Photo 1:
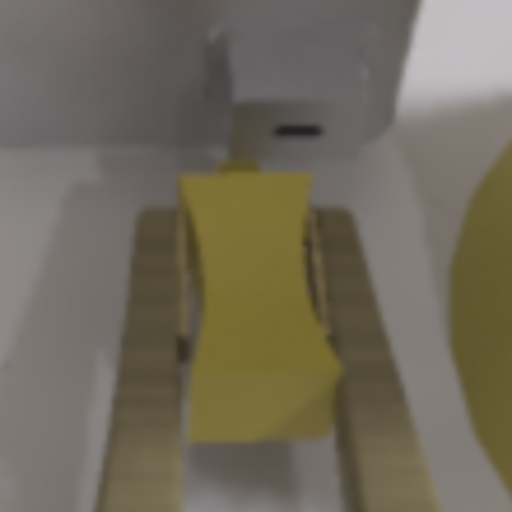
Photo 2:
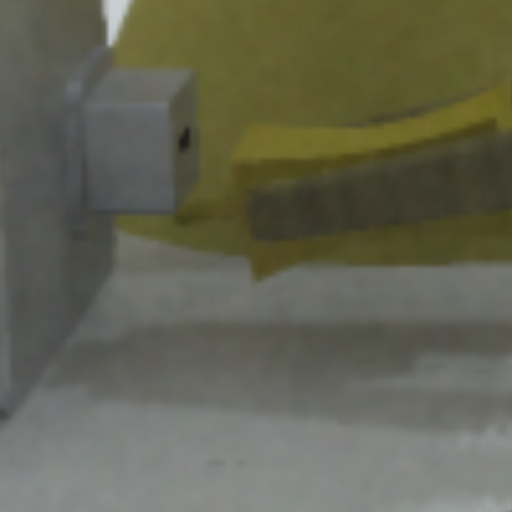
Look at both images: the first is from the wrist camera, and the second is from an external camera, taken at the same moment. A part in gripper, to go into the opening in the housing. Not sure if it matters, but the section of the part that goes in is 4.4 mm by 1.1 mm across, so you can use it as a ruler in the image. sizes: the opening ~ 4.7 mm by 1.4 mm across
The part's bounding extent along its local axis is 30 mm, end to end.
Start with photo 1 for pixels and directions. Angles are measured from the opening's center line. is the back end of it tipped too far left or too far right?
right
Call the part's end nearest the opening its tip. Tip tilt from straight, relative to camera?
9° away from the camera.
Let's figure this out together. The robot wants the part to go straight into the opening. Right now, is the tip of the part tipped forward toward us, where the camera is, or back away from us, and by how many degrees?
Back away from us, 9 degrees.
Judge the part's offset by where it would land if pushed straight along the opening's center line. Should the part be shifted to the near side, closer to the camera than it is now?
Yes
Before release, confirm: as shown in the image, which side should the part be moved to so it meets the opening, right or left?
Right
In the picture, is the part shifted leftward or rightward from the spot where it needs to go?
It's shifted leftward.
